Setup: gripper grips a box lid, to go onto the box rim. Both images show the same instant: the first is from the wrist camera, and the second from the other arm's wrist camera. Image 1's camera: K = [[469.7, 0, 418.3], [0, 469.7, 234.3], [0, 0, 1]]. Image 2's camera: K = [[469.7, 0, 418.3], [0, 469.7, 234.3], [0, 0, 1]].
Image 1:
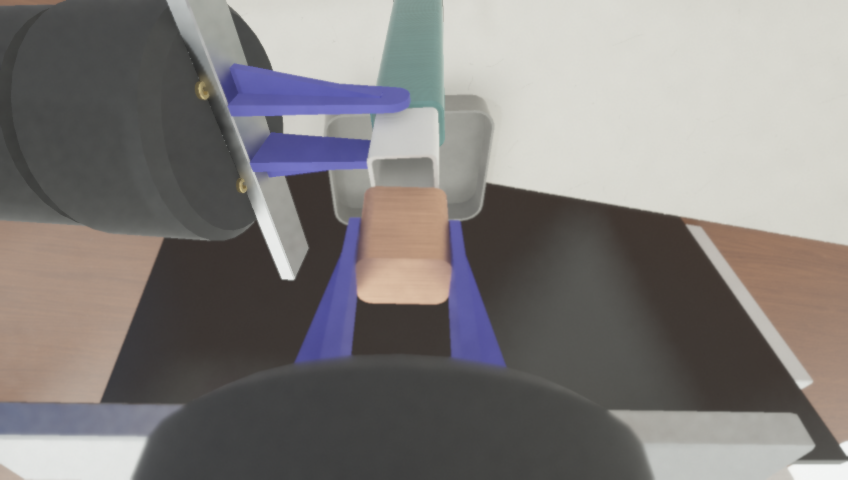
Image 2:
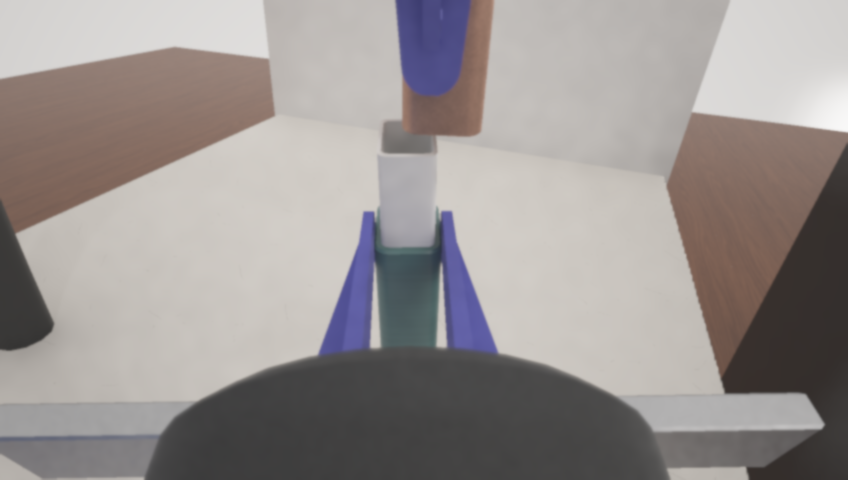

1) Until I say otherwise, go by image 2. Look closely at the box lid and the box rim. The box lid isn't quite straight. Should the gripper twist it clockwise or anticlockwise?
anticlockwise
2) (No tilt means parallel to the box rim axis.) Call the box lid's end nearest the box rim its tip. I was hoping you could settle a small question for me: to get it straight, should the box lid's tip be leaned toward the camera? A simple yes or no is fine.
No
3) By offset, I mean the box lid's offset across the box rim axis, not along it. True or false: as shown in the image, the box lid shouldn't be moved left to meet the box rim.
False
